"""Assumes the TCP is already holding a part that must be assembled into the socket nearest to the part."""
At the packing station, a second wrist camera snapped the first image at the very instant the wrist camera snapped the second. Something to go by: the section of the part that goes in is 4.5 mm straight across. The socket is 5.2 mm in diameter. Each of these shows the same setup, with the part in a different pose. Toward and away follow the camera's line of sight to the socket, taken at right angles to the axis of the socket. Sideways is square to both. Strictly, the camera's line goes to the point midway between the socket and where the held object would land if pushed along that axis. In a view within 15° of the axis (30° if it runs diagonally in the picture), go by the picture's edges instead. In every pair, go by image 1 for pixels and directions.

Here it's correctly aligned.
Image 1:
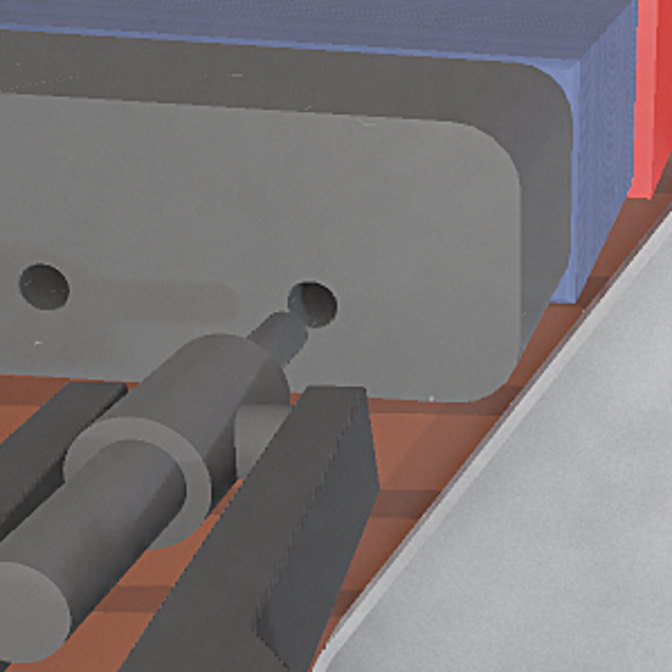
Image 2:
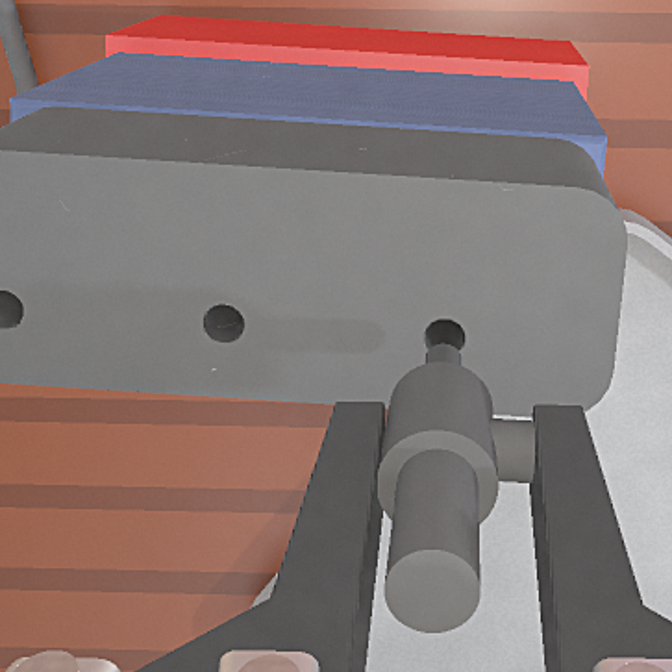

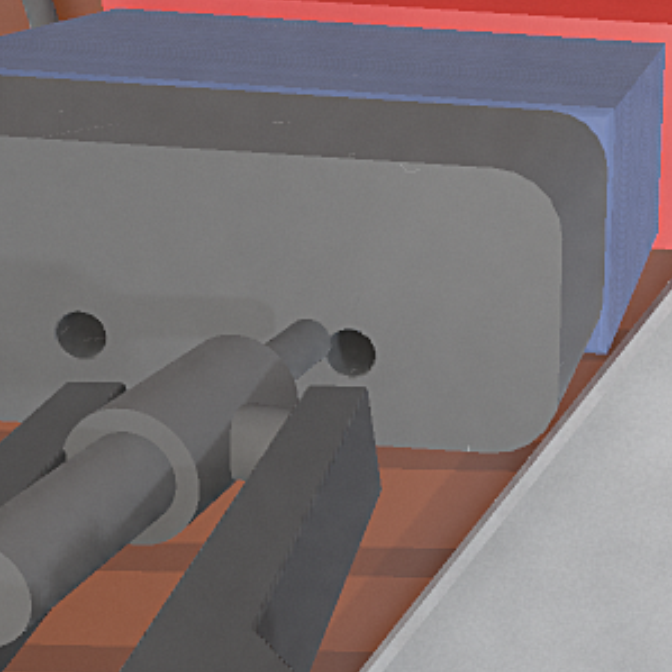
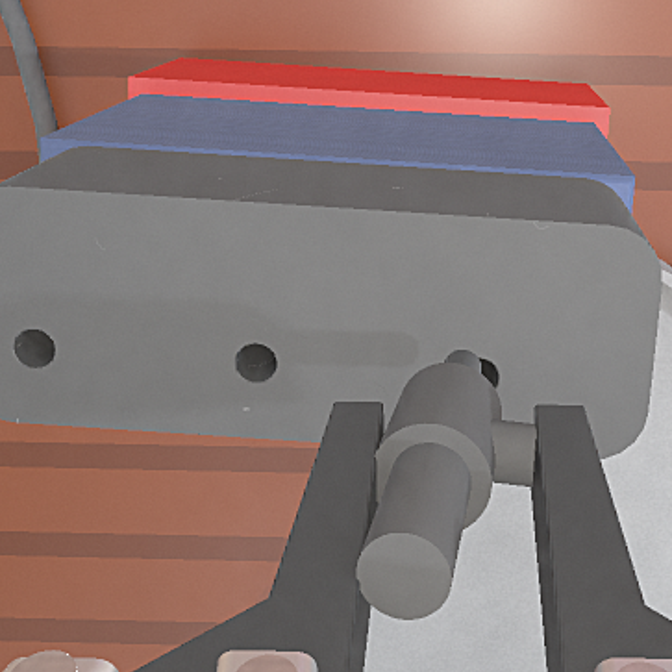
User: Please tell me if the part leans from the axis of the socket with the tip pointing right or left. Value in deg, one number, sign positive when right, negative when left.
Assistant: 5
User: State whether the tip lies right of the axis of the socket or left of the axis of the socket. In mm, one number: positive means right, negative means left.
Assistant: -3.8

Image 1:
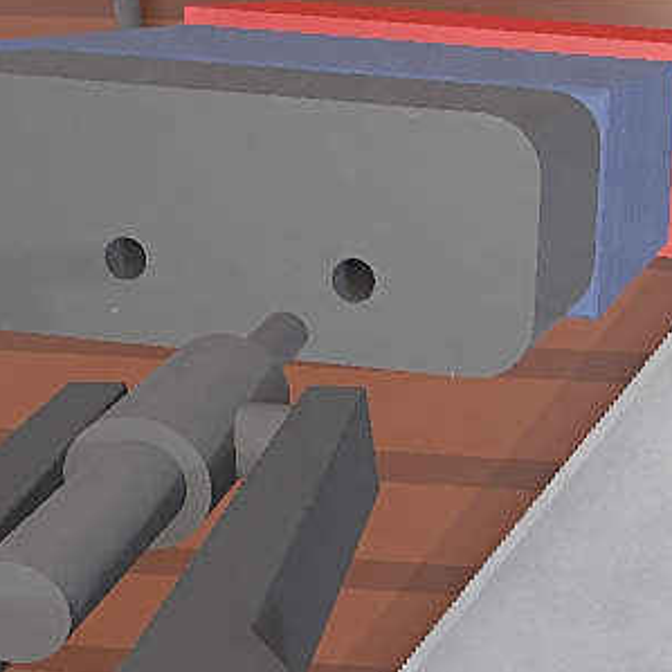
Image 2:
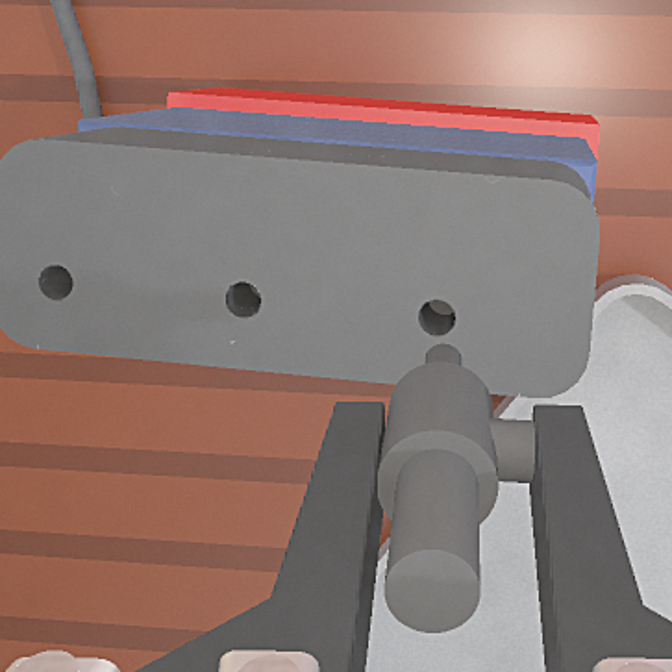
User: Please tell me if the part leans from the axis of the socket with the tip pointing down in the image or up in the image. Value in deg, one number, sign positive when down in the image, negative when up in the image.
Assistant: -10
